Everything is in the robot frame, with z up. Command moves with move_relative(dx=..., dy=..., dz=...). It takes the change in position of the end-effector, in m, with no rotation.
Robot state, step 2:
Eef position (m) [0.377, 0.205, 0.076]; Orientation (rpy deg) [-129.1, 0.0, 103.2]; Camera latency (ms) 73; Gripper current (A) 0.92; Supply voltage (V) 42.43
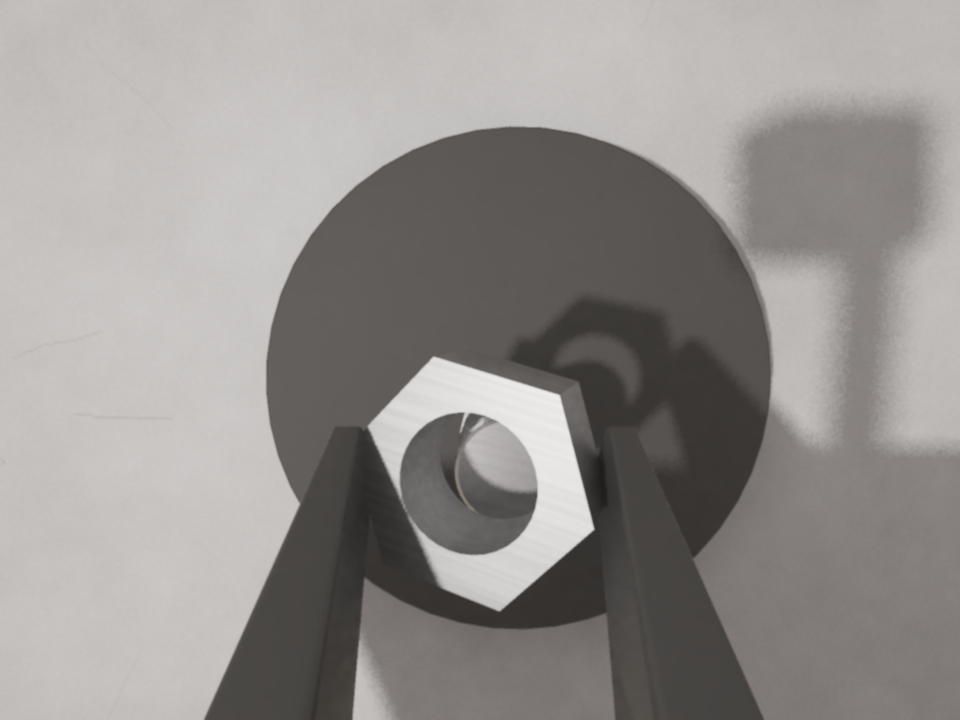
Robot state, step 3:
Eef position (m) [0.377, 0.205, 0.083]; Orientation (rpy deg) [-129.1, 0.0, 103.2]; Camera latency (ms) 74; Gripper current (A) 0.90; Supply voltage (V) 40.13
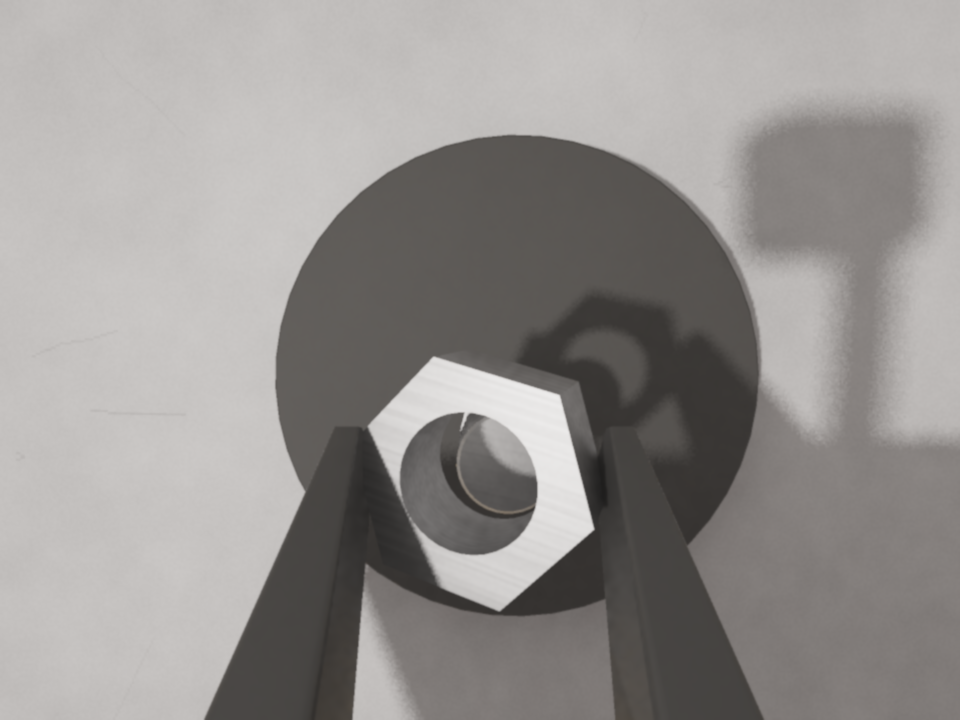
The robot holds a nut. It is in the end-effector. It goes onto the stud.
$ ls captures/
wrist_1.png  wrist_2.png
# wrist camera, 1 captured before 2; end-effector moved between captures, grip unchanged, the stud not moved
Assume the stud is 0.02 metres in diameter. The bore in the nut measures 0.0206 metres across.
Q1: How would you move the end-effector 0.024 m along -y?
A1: move_relative(dx=0.000, dy=-0.024, dz=0.000)
